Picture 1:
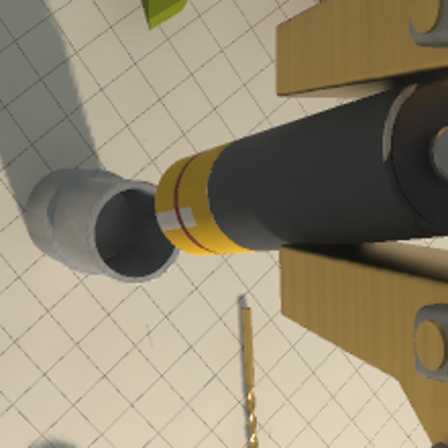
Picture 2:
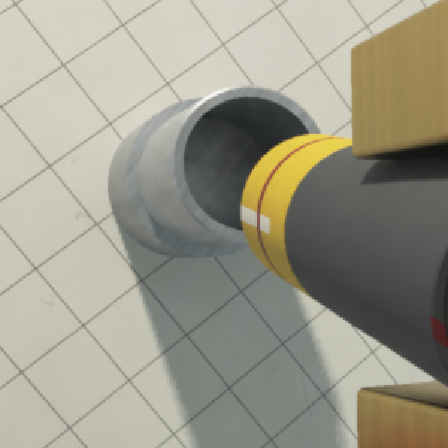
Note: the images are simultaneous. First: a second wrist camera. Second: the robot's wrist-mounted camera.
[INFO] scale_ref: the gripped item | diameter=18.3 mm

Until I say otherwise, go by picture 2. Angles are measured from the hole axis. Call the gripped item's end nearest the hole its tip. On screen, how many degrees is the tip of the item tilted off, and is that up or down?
8°, up
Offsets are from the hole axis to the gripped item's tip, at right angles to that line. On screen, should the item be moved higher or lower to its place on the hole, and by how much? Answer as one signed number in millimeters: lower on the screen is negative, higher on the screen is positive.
+8.0 mm
